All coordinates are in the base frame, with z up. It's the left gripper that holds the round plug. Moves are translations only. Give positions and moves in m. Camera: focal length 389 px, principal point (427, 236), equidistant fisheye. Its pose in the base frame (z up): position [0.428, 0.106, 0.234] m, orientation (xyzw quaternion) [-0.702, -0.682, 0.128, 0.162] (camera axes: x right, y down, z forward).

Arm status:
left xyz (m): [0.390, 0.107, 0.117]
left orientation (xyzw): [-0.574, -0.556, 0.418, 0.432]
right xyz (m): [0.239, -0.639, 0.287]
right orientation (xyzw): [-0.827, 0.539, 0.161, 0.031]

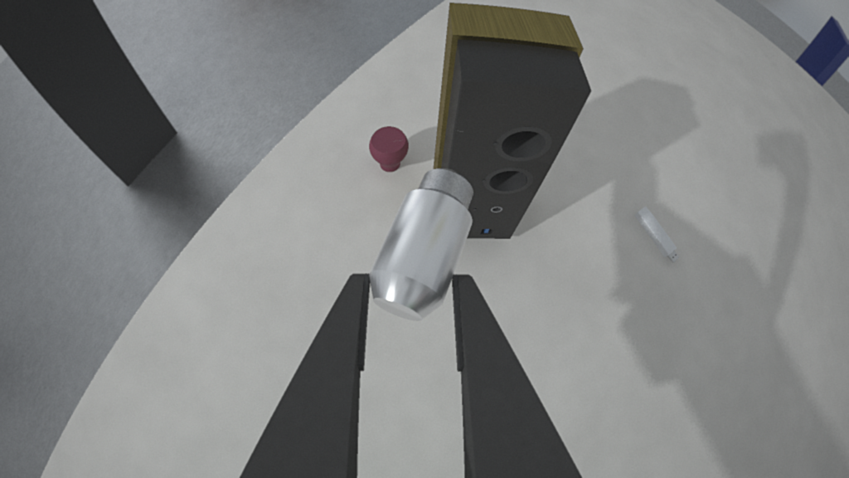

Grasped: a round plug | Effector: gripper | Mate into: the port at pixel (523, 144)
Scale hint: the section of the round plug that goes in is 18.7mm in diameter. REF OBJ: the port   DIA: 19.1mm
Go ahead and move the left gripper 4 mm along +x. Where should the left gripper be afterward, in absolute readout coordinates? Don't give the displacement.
[0.394, 0.107, 0.117]
